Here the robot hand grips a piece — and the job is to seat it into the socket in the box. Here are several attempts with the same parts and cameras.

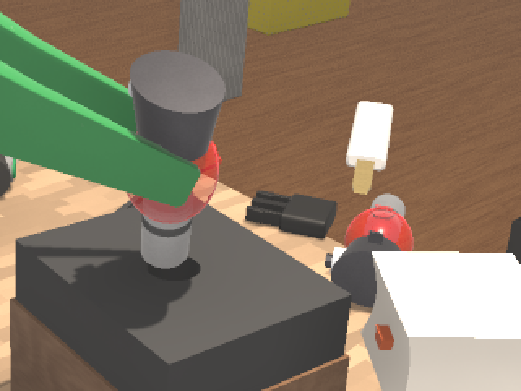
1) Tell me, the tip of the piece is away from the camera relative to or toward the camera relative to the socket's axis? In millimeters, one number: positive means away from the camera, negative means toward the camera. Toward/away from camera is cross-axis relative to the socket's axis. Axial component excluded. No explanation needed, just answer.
3.2

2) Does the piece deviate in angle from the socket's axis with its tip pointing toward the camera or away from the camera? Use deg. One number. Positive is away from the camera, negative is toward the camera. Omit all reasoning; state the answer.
16

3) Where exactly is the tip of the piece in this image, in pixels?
(164, 251)

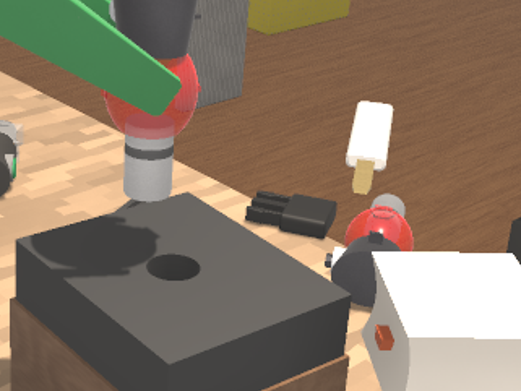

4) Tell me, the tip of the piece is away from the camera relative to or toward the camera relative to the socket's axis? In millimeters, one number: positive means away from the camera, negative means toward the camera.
13.6

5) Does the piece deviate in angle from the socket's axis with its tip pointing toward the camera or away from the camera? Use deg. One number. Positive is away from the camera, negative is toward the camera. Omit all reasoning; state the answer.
-3

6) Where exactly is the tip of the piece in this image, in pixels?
(147, 192)

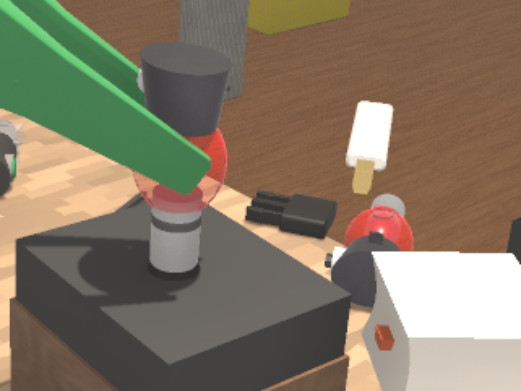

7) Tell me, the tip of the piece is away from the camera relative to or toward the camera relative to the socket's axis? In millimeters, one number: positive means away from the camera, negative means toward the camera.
0.0

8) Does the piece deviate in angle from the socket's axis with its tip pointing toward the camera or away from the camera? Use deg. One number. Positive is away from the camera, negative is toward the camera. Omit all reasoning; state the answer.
0

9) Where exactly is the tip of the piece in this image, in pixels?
(173, 261)

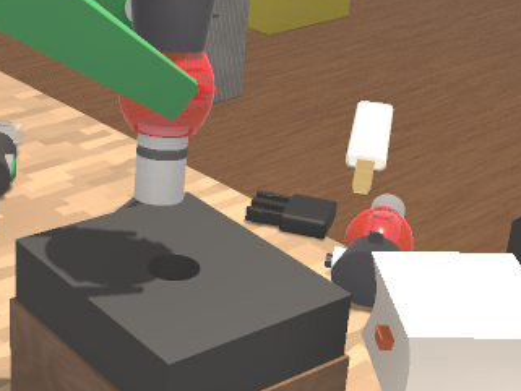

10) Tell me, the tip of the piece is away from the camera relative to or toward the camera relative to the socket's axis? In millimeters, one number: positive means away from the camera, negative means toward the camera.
-0.4

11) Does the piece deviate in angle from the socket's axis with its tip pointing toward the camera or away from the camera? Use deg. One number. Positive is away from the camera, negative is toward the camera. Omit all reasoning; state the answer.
-9

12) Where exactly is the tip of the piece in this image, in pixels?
(158, 198)

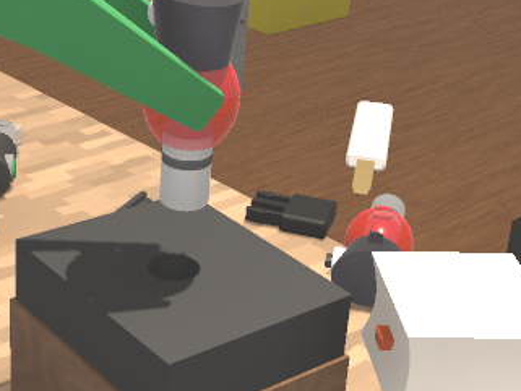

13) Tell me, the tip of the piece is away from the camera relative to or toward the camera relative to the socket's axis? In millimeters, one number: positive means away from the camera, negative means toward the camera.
0.3

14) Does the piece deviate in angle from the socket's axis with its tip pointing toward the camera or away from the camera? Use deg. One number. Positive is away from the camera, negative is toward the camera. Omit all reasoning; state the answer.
2

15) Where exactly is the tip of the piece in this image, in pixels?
(183, 199)

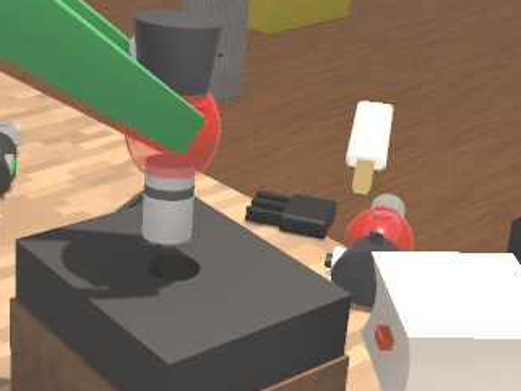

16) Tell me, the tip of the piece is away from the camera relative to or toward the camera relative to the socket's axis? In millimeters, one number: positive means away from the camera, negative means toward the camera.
-3.0

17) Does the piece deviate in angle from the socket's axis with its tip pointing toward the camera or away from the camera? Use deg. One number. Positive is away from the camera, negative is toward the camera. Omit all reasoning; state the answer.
-8

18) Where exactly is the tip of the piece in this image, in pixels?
(166, 236)

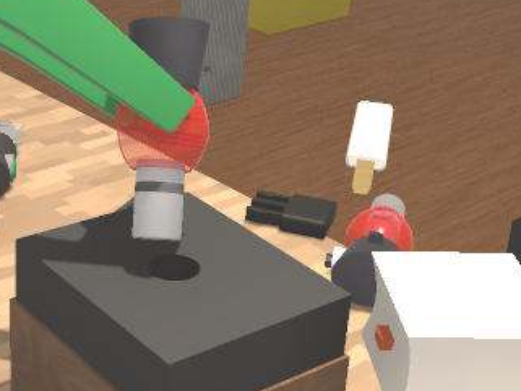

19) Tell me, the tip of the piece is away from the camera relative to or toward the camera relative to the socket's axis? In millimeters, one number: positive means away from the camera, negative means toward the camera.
-0.5

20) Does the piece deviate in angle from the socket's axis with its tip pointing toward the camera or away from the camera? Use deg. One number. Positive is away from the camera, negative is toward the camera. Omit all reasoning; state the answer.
-31

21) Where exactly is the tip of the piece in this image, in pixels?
(156, 238)

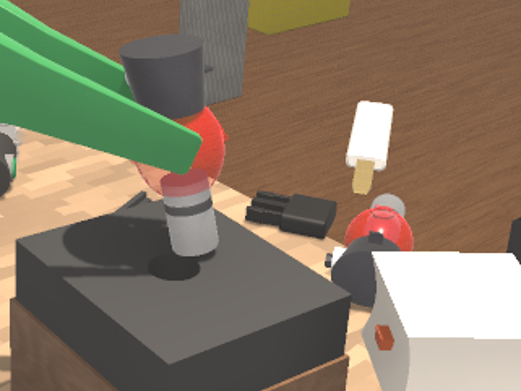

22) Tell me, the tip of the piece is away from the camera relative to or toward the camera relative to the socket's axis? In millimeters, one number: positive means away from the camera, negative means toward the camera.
13.0

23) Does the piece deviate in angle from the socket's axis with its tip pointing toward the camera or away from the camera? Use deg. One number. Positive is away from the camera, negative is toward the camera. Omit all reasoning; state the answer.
-4

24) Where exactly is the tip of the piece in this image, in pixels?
(195, 246)
